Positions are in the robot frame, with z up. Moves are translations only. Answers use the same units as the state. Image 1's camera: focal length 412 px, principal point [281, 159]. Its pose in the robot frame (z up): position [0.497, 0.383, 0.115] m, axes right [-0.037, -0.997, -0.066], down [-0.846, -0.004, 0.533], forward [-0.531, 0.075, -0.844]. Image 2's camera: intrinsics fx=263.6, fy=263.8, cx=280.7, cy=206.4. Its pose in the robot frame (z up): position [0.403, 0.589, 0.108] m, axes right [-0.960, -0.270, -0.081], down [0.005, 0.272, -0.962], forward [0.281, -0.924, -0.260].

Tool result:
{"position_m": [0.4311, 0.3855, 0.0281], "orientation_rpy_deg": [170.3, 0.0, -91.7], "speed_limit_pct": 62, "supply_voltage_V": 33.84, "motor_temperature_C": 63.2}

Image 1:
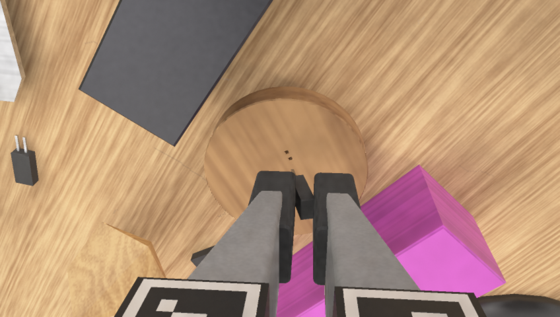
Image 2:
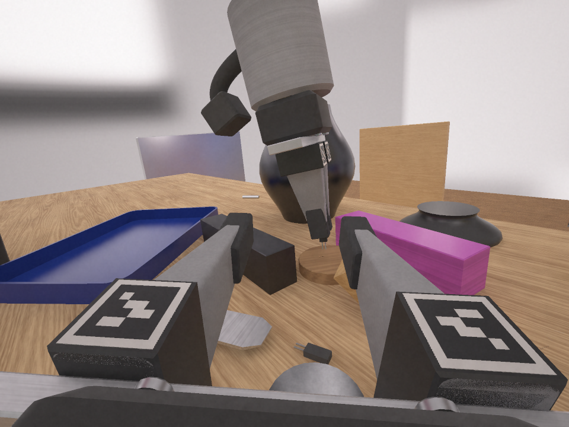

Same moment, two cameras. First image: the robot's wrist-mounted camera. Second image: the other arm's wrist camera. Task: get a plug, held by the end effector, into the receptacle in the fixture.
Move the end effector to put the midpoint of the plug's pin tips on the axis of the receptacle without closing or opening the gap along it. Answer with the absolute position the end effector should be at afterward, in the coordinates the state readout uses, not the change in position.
[0.4337, 0.3868, 0.0281]

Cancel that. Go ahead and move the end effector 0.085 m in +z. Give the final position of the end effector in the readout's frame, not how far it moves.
[0.4311, 0.3855, 0.1131]
